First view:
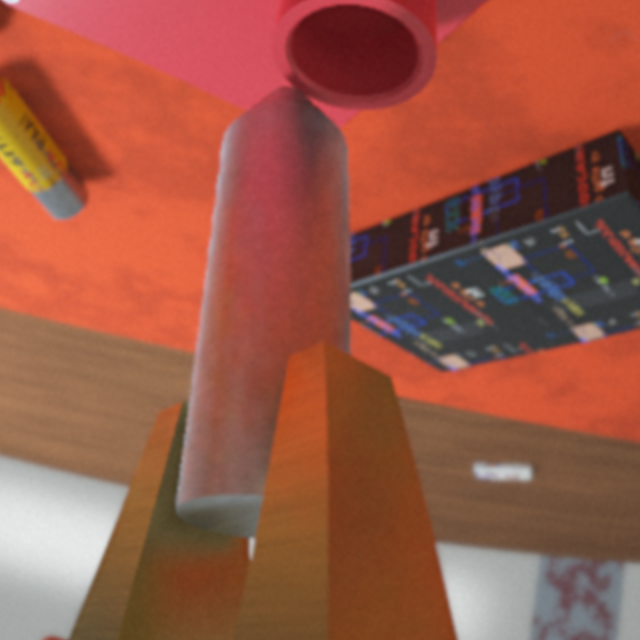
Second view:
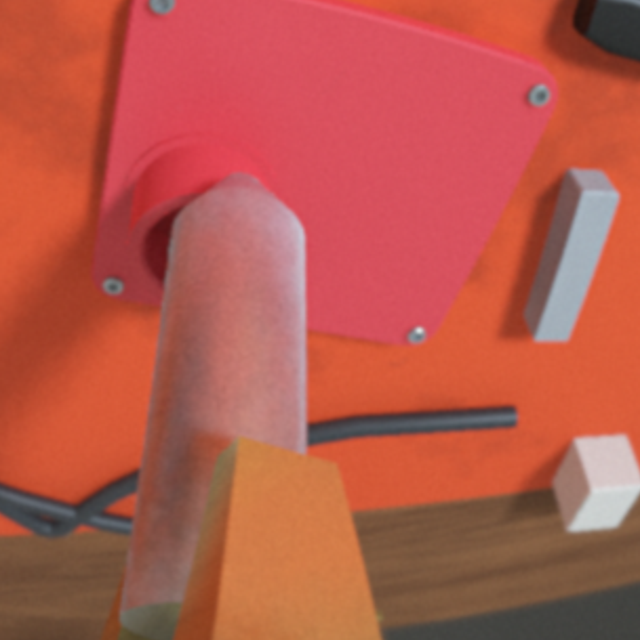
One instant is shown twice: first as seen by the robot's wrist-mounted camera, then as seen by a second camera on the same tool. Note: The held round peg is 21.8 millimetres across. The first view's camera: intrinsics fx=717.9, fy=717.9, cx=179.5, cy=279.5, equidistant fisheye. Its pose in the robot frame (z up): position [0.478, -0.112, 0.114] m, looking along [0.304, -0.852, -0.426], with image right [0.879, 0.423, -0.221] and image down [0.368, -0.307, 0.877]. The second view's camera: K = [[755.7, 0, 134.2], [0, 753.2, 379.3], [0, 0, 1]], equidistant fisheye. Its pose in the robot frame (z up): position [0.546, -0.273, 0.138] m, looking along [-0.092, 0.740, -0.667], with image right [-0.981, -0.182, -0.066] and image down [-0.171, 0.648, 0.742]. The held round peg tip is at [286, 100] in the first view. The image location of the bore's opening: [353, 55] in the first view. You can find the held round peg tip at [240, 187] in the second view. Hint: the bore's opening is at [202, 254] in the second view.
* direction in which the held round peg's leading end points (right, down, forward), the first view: [0.12, -0.83, 0.54]
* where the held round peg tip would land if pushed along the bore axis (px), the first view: [287, 97]
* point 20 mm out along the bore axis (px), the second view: [201, 327]
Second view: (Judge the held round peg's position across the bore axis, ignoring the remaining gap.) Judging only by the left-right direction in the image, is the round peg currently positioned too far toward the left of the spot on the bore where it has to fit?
No
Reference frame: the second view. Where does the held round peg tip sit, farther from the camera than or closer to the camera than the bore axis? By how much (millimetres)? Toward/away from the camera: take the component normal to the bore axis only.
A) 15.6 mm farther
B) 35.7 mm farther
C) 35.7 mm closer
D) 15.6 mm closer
D
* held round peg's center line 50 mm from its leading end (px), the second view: [225, 436]
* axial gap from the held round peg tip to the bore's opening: 0.7 mm
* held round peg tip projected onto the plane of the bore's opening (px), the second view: [240, 185]
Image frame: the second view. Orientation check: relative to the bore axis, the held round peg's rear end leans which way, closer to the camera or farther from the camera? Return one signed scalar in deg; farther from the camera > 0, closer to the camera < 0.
8
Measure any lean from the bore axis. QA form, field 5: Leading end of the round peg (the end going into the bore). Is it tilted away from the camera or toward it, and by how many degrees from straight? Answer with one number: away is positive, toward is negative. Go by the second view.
-8°
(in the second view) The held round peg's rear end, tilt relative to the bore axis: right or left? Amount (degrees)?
left, 4°
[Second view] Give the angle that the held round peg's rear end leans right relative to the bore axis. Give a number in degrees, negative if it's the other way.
-4
